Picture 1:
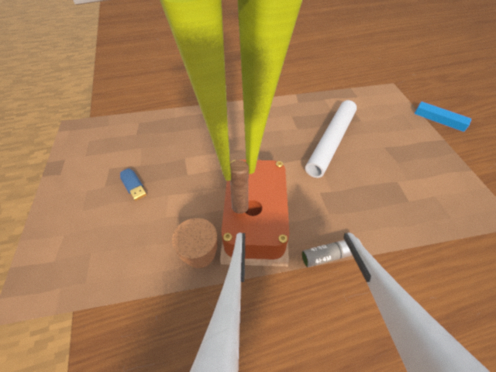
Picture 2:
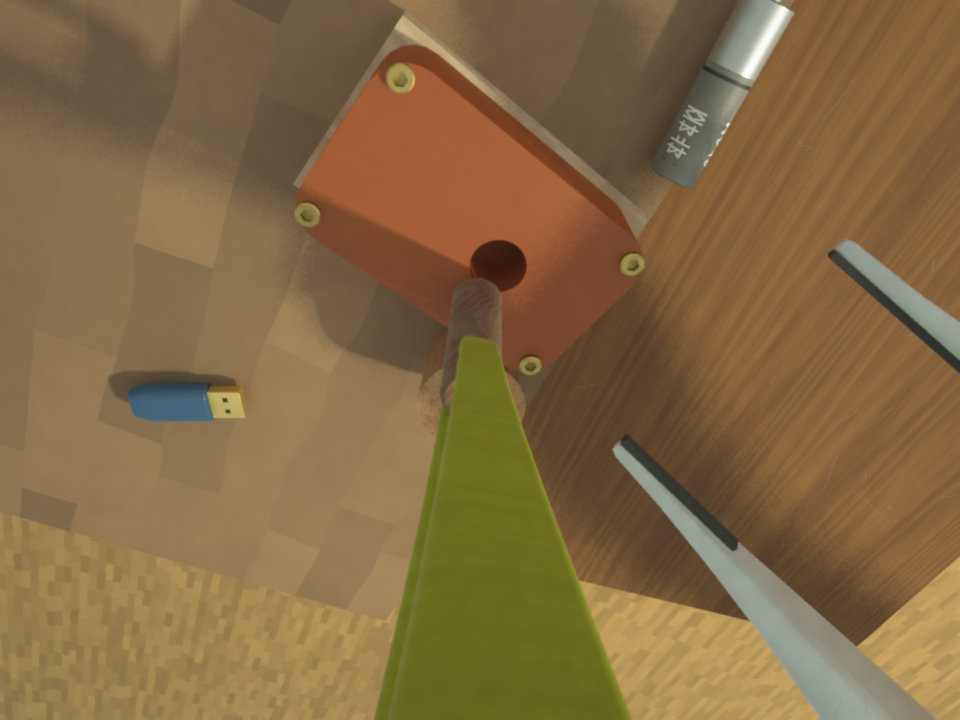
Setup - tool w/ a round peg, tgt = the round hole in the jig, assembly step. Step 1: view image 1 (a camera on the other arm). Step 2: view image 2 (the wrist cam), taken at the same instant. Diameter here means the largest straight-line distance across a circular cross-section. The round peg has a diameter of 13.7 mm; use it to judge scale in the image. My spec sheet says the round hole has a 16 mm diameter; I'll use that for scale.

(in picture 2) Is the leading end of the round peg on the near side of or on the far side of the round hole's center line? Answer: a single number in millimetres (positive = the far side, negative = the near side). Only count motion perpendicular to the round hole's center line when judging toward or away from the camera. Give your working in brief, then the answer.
Picture 2: tip at (477, 298), round hole at (498, 266)
Picture 1: tip at (240, 207), round hole at (252, 207)
Let g be the gap along the axis, d the offset away from picture 2's camera, and s the offset to the right in picture 2
s ≈ -6.2 mm
In picture 2 it looks 8.4 mm out along the axis: 0.43 g + 0.9 d + 0.03 s = 8.4
In picture 1 it looks 0.0 mm out along the axis: 0.55 g - 0.55 d - 0.64 s = 0.0
Solving: g = 1.6 mm, d = 8.8 mm
So: 8.8
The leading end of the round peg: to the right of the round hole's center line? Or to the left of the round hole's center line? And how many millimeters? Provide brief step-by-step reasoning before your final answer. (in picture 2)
Tip at (477, 298), round hole at (498, 266)
Gap along the axis ≈ 1.5 mm
Pushed straight in, it lands at (477, 295)
Its miss has a component of 22.2 px left
Scale that way ≈ 3.56 px/mm
Offset = 22.2 / 3.56 = 6.2 mm
So: 6.2 mm left
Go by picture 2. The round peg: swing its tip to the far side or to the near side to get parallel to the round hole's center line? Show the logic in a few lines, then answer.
If it were straight, the round peg would be seen about 28° from end-on
It's seen about 26° from end-on
Its tail end leans 28 - 26 = 2° to the near side, so its tip points to the far side
So: Near side
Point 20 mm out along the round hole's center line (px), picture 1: (253, 193)
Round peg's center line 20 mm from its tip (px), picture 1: (239, 192)
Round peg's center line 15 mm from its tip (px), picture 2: (475, 323)
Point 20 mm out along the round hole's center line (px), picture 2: (500, 301)
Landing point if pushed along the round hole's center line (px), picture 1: (240, 208)
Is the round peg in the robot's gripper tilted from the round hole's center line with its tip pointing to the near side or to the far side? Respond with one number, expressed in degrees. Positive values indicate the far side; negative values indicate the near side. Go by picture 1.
-3
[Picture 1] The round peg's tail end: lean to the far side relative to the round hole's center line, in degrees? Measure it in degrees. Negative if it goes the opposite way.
3
